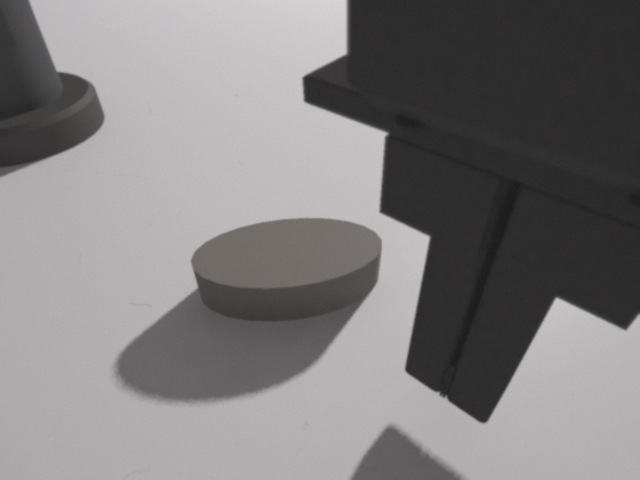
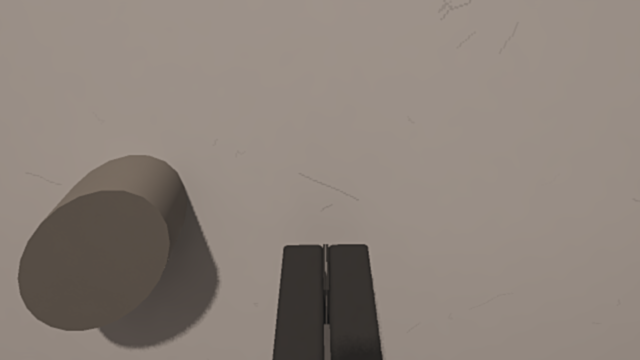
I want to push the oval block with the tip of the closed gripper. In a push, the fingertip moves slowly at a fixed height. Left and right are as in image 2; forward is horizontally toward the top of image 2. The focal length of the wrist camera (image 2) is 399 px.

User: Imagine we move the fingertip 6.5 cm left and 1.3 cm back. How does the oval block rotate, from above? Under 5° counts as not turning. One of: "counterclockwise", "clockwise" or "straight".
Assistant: clockwise

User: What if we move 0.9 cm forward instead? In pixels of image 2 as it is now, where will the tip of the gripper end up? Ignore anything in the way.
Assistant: [326, 240]

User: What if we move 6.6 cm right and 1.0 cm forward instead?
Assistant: [549, 239]

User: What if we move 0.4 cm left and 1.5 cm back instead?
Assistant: [312, 293]
